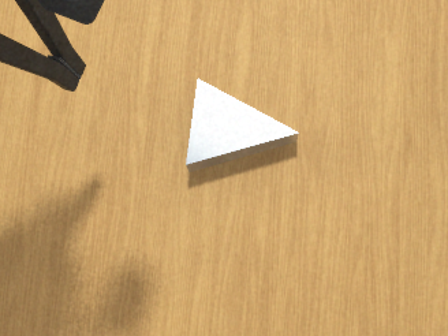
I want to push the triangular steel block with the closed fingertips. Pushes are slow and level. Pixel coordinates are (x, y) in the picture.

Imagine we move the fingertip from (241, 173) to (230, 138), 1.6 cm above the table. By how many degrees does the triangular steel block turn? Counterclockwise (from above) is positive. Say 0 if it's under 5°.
0
